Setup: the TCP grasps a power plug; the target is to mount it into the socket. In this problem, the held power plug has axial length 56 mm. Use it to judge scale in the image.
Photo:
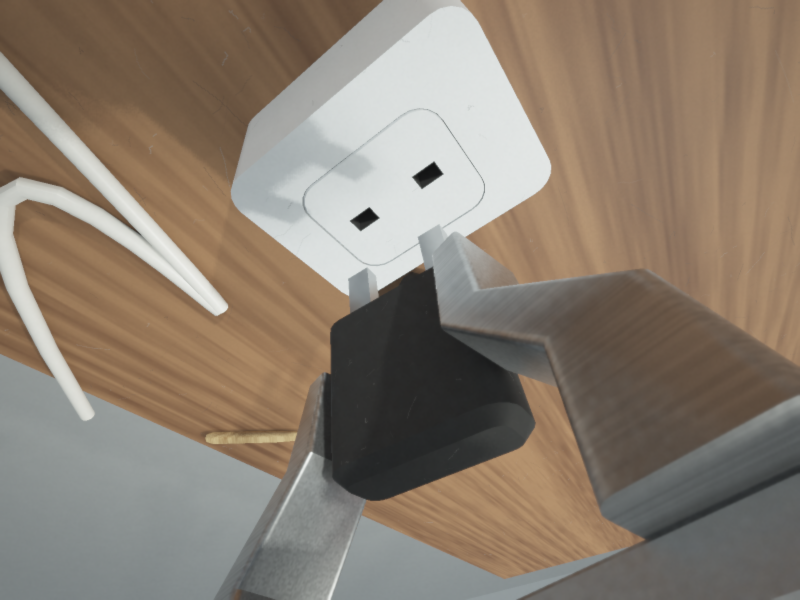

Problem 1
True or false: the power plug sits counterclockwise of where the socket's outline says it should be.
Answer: False.

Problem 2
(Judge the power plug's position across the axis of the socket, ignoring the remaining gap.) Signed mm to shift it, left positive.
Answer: -2.8 mm

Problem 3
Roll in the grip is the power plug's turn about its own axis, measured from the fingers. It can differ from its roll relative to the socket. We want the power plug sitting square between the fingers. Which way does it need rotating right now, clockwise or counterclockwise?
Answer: It needs rotating counterclockwise, by 17.7°.

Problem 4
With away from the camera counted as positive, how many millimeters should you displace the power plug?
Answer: -5.0 mm

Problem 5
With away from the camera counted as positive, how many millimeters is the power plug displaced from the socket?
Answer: 5.0 mm

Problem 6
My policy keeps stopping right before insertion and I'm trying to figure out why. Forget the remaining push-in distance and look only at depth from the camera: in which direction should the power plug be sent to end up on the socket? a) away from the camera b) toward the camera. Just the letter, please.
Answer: b
